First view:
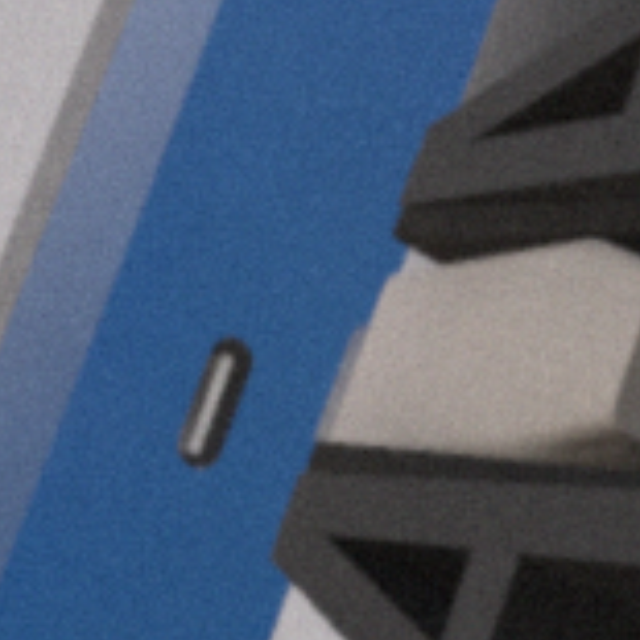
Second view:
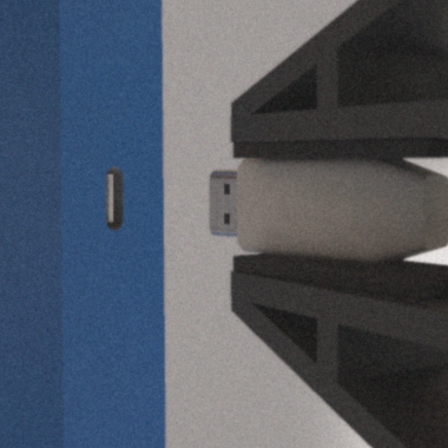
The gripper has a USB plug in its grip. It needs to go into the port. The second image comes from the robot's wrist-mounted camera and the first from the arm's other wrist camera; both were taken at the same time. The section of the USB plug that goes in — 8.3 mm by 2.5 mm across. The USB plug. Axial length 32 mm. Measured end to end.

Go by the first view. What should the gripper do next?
It's lined up and straight, so slide it straight in.
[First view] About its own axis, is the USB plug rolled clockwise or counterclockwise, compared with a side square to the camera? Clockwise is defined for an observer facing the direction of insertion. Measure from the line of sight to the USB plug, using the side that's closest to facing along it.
Clockwise
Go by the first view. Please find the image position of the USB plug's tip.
(351, 391)
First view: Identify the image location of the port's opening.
(215, 402)
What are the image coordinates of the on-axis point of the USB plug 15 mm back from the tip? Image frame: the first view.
(482, 381)
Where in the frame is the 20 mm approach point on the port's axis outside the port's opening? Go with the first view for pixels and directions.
(353, 392)
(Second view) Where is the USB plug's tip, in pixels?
(215, 202)
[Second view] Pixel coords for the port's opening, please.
(114, 198)
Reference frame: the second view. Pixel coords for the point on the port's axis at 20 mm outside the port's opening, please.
(216, 202)
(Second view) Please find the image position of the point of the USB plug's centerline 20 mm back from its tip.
(341, 208)
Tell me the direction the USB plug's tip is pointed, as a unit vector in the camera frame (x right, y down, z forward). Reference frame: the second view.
[-0.70, 0.00, 0.71]
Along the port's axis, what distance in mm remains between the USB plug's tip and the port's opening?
19.8 mm
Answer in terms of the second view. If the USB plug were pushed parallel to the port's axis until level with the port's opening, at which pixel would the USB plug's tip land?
(114, 198)
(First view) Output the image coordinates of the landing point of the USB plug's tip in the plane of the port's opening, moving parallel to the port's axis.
(215, 402)
